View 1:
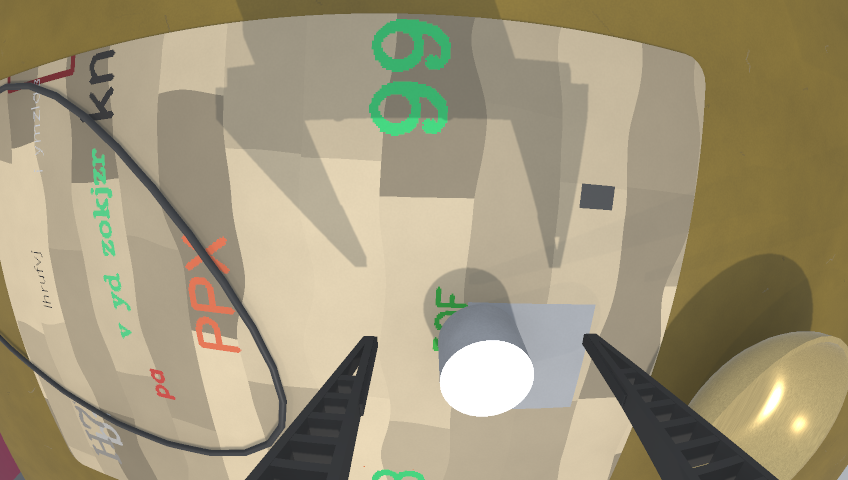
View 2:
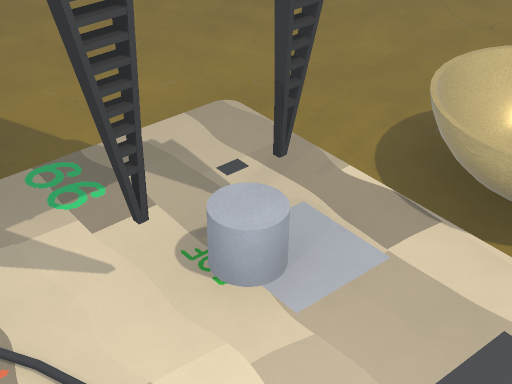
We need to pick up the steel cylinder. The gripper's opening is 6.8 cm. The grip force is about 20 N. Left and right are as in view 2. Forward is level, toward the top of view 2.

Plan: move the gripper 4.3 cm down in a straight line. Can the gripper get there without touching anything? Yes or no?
No
